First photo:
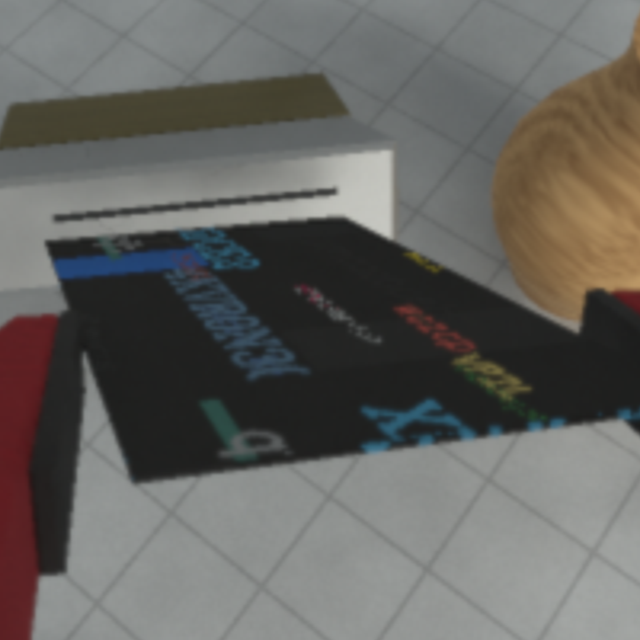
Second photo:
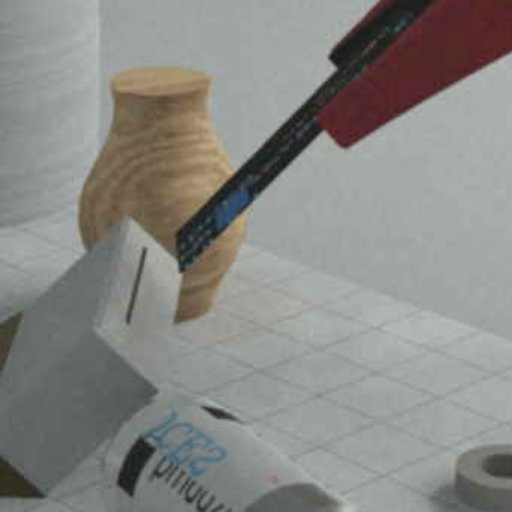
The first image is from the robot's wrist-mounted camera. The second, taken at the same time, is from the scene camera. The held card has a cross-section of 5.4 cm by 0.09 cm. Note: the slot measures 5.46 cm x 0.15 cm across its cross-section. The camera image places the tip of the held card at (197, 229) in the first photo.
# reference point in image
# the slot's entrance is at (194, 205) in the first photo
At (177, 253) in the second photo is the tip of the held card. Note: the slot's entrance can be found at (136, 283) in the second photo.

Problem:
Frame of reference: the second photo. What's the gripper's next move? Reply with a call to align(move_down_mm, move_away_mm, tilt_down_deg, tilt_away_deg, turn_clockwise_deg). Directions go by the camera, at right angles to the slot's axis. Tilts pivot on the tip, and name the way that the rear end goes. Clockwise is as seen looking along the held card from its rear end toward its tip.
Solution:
align(-1.5, 0.0, 2, -10, -3)
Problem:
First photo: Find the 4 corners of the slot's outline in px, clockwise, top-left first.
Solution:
(56, 214), (332, 188), (332, 195), (57, 222)
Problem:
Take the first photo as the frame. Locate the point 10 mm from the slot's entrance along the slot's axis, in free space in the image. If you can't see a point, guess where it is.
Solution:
(197, 216)
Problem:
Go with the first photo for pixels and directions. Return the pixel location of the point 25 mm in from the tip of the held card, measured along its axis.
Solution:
(238, 265)
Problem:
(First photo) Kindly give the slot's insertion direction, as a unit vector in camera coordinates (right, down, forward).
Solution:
[-0.01, -0.30, 0.95]
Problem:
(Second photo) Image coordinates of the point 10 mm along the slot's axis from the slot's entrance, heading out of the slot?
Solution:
(163, 259)
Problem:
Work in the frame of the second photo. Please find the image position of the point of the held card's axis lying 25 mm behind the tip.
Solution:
(245, 185)
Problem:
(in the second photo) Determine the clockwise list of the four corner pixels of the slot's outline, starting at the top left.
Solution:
(143, 246), (147, 250), (129, 324), (125, 320)
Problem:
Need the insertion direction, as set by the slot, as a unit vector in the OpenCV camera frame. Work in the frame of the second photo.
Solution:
[-0.68, 0.65, 0.33]
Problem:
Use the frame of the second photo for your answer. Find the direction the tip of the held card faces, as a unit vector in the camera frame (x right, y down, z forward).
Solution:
[-0.69, 0.70, 0.16]
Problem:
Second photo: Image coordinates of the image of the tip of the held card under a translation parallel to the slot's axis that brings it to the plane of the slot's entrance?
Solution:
(140, 288)
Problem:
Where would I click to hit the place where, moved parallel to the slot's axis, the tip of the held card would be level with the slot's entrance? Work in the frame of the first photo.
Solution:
(193, 212)
